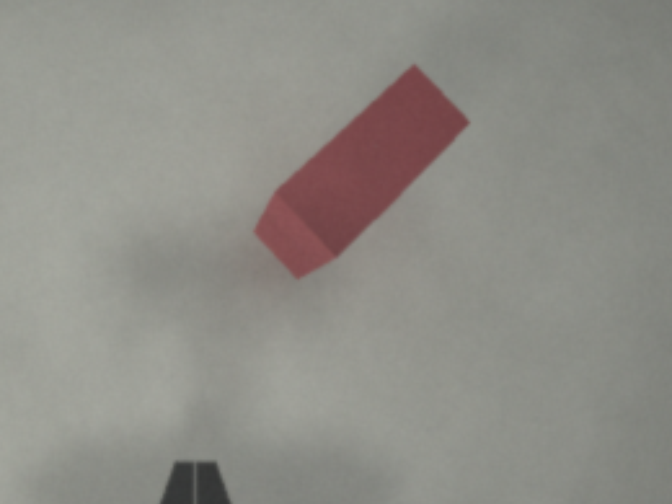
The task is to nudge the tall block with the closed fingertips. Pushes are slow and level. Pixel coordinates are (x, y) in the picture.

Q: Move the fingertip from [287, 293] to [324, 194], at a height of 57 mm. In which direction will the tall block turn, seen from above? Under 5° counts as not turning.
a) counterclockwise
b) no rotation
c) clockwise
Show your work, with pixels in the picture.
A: In the picture, it goes mostly up.
The center of mass is at [351, 182]. Projected to the push's height, it's at [369, 164].
The push's line passes left of the center of mass.
Pushing up, left of the center of mass, turns it clockwise.
Answer: c
